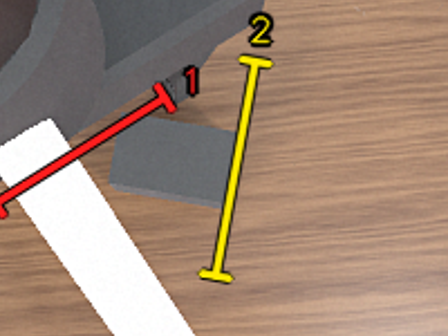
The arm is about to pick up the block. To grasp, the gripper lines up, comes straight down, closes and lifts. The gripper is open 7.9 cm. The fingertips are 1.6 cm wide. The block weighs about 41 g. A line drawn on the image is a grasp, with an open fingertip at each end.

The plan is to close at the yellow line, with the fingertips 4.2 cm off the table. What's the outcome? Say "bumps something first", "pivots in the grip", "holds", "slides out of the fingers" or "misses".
misses
